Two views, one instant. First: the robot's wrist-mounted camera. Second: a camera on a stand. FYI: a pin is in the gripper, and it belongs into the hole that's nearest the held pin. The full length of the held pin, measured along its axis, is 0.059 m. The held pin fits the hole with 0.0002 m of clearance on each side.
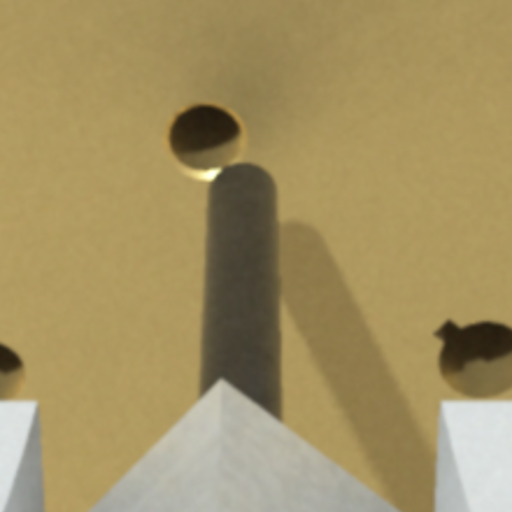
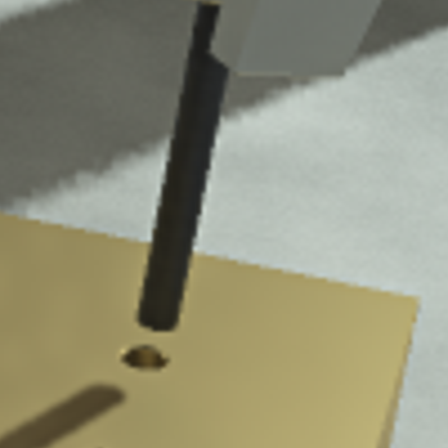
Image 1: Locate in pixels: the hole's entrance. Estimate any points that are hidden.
(205, 141)

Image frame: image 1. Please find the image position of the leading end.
(242, 195)

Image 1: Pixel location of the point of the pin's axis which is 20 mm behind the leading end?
(240, 341)

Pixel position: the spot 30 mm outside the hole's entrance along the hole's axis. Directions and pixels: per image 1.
(193, 372)

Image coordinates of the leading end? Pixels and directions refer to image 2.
(157, 321)

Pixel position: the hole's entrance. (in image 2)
(144, 357)

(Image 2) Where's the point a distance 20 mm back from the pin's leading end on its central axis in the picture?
(188, 164)

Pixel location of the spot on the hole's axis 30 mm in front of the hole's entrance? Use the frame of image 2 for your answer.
(181, 124)

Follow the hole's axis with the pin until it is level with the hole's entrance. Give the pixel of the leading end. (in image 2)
(149, 369)

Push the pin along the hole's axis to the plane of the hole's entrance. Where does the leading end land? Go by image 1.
(243, 152)

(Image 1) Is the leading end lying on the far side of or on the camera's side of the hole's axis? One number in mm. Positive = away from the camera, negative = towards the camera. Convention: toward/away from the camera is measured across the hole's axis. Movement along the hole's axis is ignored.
0.8

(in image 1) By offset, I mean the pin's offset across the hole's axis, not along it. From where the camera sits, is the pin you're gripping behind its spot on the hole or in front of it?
Behind

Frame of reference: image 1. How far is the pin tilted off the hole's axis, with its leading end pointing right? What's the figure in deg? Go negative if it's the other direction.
0

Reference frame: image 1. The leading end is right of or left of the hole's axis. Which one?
right

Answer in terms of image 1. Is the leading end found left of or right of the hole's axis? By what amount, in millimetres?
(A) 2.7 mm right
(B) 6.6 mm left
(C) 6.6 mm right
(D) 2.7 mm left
A

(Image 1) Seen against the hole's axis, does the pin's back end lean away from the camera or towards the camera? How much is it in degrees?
2 deg towards

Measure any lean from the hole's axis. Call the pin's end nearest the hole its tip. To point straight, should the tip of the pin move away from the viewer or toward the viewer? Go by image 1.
toward
